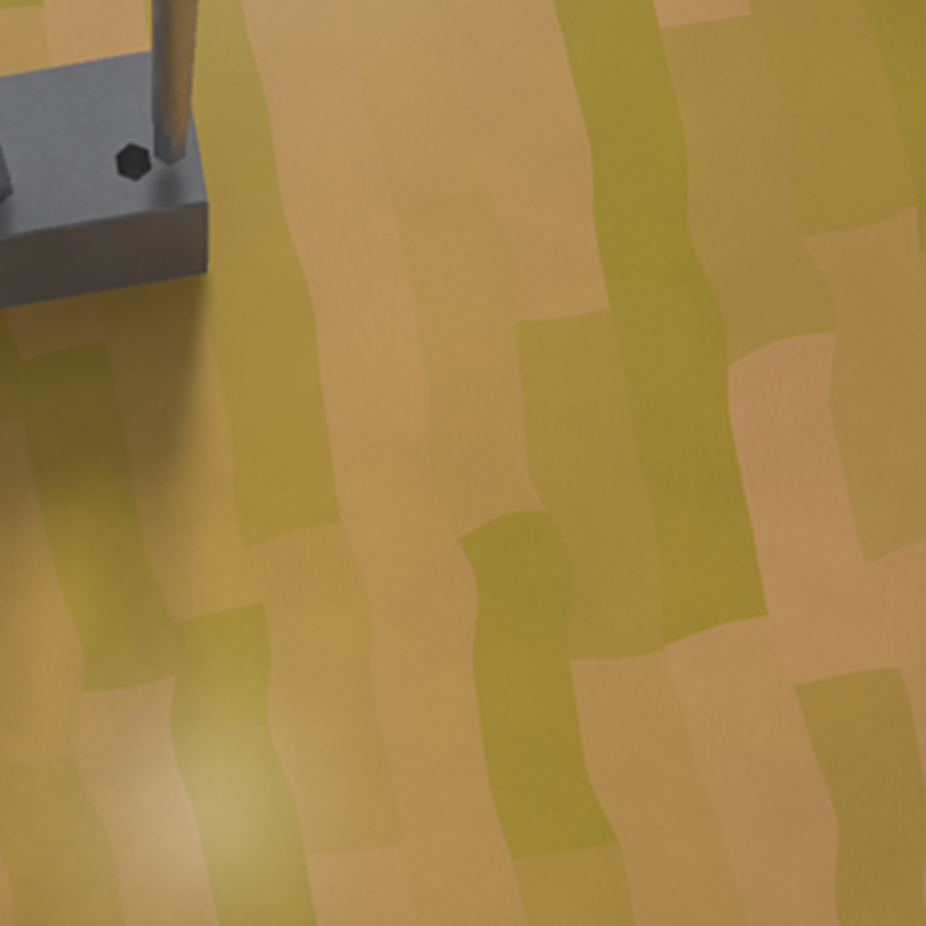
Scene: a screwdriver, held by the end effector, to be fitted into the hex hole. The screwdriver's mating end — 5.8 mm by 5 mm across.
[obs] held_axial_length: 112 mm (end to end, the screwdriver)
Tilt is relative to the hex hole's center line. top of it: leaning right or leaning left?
right

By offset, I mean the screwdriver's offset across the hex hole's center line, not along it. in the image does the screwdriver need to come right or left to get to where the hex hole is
left

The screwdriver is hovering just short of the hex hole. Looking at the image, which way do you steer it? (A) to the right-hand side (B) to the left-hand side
B

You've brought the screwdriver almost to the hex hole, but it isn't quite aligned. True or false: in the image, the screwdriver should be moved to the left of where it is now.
True

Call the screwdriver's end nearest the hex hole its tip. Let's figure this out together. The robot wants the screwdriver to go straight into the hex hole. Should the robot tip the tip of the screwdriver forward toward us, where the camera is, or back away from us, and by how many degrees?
Forward toward us, 6 degrees.

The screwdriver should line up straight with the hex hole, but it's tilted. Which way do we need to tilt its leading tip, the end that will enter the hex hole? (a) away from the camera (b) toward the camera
b

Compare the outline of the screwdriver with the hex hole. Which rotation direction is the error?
Clockwise
